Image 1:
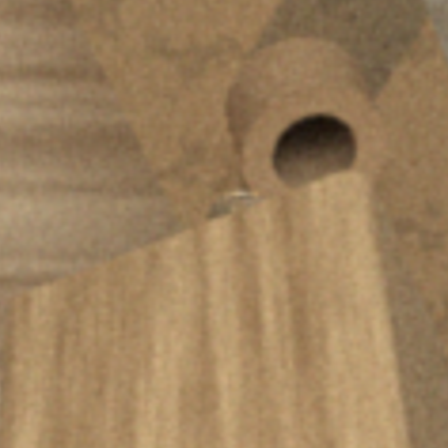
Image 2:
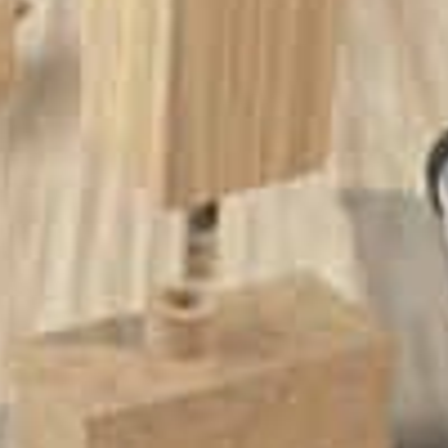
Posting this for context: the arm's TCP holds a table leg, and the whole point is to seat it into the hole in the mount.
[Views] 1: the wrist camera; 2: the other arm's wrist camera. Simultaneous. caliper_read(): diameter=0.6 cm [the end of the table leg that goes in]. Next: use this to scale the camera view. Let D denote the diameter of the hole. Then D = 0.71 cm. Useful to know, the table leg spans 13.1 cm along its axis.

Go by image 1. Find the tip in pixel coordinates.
[240, 222]
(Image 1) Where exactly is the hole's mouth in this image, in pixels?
[314, 152]
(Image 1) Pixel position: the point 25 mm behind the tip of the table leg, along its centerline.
[250, 399]
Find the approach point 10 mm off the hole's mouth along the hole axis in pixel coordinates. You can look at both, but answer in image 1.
[336, 215]
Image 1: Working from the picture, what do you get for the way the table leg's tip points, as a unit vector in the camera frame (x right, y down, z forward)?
[0.03, -0.67, 0.74]
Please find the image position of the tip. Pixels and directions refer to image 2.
[196, 274]
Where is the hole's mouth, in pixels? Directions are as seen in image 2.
[183, 298]
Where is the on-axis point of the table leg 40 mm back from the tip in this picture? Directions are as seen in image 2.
[208, 44]
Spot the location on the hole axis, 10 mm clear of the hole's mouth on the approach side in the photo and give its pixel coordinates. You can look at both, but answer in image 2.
[186, 243]
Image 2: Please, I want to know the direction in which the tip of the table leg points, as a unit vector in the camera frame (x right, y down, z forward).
[0.01, 0.77, 0.64]
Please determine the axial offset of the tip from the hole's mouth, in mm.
8.5 mm
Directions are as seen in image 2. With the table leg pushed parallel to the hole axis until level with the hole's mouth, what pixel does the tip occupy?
[194, 321]
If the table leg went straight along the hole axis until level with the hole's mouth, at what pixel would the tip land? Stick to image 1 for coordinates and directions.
[224, 169]
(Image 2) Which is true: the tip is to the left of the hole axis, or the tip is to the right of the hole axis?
right
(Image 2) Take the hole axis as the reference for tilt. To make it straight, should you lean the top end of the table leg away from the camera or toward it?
away
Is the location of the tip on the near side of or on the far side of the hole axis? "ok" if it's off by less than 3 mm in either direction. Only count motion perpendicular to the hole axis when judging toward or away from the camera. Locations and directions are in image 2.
near side
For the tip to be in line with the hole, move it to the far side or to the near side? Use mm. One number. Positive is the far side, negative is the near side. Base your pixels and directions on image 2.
7.2
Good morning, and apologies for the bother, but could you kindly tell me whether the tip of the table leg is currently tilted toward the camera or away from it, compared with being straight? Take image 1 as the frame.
Away
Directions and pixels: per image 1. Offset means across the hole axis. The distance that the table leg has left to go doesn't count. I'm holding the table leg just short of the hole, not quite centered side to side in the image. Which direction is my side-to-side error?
Leftward.
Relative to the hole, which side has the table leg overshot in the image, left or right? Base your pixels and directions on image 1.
Left
